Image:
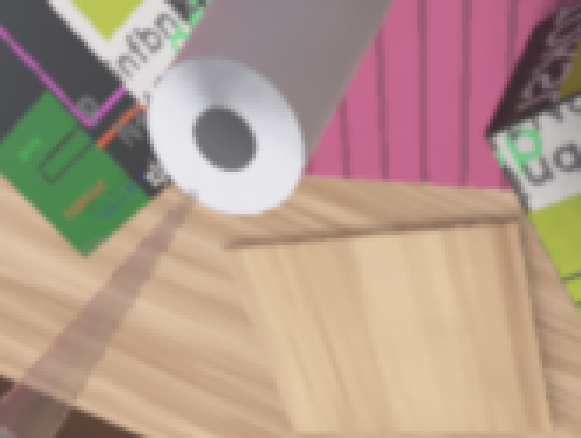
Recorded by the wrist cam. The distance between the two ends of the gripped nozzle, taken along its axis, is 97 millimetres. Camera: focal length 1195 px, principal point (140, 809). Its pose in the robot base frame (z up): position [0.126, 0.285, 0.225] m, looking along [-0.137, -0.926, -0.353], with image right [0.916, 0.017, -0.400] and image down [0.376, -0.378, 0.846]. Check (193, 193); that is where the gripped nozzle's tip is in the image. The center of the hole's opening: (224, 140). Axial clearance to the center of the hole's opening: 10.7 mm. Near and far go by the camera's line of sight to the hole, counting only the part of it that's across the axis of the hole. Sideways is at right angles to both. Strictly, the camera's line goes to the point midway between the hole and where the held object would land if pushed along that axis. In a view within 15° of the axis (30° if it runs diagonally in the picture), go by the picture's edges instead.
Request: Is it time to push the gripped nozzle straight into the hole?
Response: No. Tilt the gripped nozzle's rear end 5 deg right, pivoting on its tip. Then slide it straight in.
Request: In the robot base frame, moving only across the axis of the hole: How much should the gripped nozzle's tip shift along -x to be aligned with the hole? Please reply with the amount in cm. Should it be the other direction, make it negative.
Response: 0.00
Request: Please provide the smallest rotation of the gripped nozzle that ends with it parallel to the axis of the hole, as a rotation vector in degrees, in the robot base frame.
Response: [2, 4, 0]
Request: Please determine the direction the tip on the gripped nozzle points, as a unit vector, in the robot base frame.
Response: [0.08, -0.03, -1.00]
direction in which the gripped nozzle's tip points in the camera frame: [0.47, -0.80, 0.37]
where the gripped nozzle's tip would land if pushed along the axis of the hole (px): (224, 140)
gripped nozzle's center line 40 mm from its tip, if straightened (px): (64, 418)
